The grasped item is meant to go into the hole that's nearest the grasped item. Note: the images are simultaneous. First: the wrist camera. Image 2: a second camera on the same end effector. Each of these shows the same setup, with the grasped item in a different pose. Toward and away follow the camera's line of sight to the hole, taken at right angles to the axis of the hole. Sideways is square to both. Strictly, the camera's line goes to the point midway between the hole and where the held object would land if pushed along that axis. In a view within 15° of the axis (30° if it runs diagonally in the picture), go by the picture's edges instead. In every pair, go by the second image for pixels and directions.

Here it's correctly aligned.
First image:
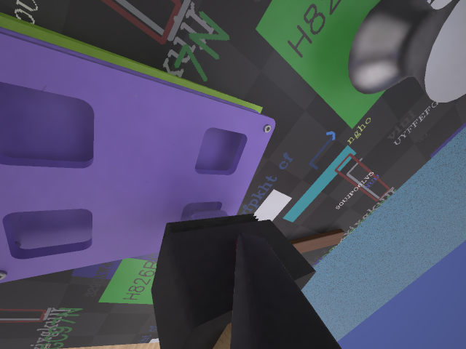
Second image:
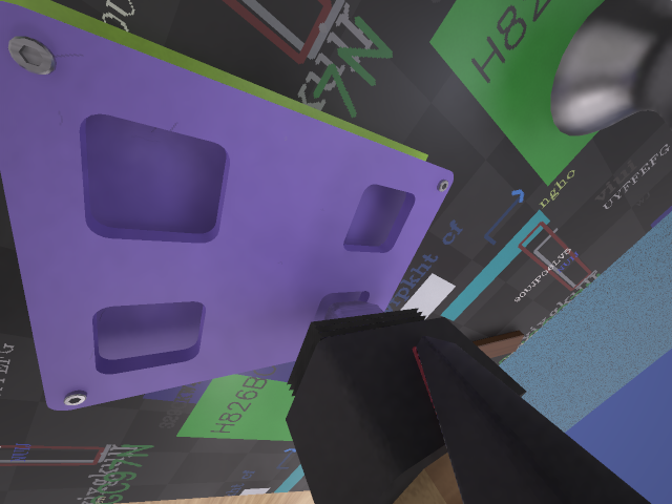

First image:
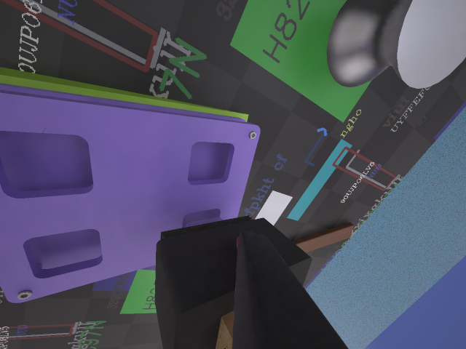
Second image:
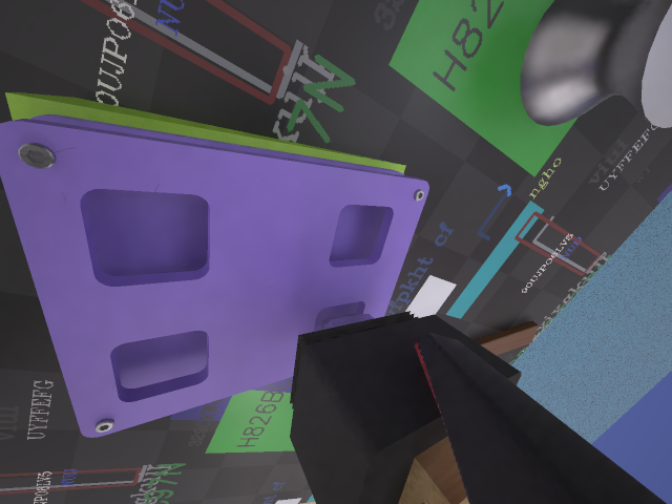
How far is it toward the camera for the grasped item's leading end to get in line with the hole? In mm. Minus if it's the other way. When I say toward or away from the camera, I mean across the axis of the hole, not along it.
-1.2
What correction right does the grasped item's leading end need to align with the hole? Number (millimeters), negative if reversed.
+1.6
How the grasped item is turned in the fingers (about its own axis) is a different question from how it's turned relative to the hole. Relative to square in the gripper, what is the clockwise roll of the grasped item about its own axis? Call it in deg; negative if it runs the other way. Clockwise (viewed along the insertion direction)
-6
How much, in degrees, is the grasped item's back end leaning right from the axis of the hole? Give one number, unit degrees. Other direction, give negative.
+4
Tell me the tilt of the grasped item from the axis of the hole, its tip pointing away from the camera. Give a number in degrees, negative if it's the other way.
+6
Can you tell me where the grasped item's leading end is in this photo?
x=337, y=332
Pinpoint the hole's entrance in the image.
x=338, y=326

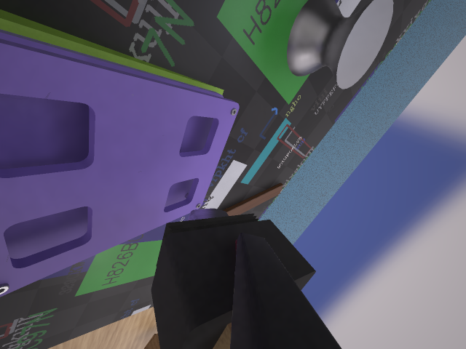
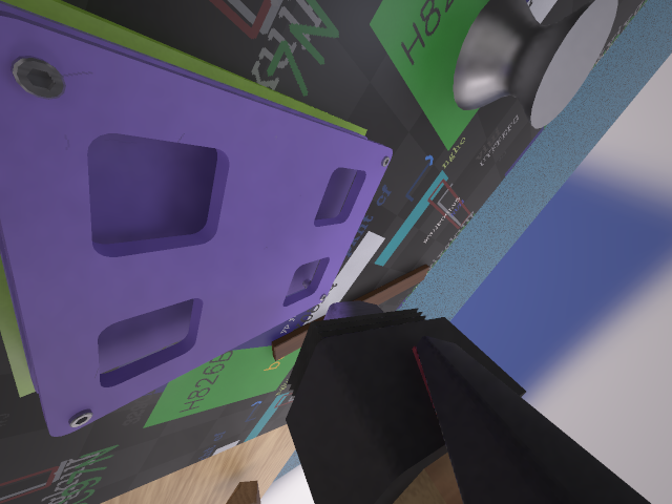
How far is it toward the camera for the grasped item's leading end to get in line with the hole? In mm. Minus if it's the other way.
-5.5
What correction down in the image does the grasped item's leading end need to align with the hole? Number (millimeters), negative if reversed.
-2.1
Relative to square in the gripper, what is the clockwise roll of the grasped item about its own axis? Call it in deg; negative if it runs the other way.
0
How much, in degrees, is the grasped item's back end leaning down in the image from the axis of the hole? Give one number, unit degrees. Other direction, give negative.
+11
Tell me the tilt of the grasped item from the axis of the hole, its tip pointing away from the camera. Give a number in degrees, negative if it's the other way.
+20
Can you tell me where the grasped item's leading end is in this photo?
x=340, y=317
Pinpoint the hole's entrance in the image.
x=307, y=281
